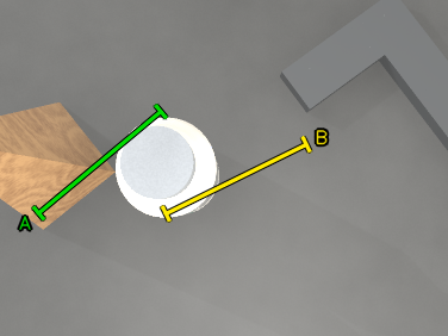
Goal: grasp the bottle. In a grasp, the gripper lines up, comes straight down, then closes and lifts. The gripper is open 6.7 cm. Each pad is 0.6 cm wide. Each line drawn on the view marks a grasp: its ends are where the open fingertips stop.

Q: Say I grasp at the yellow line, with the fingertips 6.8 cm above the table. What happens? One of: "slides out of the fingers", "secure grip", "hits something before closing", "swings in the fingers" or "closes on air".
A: hits something before closing
